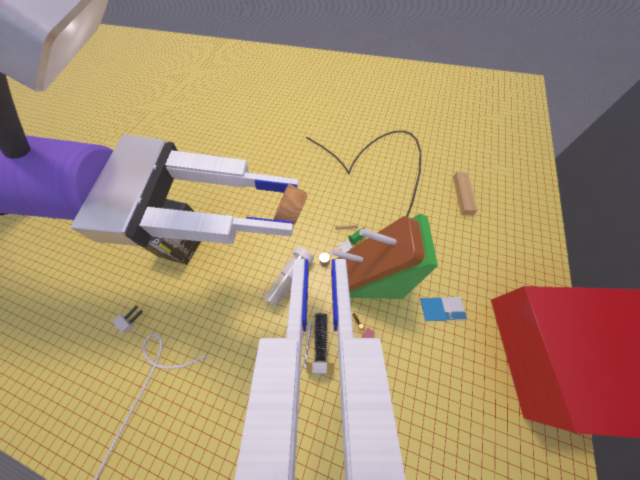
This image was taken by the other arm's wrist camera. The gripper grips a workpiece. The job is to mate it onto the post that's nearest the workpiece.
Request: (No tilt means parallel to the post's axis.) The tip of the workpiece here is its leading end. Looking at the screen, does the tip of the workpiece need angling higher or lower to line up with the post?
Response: Higher
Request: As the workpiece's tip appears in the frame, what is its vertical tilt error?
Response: Tip tilted down
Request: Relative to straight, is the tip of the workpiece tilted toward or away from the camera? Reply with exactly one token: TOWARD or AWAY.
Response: TOWARD
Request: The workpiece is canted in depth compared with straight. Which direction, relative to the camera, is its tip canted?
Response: Toward the camera
